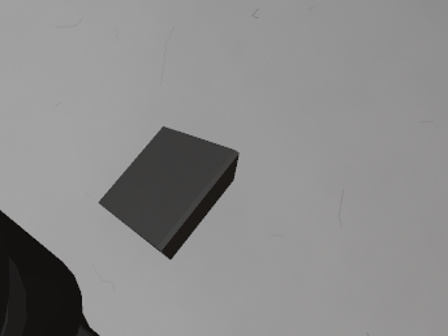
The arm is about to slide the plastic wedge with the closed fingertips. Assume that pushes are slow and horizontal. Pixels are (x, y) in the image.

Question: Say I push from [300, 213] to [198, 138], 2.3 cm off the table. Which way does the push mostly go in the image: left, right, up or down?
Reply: left

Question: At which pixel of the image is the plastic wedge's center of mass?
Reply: [175, 192]

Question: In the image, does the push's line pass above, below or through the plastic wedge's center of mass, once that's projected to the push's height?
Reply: Above it

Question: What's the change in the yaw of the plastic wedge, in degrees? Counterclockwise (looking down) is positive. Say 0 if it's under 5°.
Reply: 48
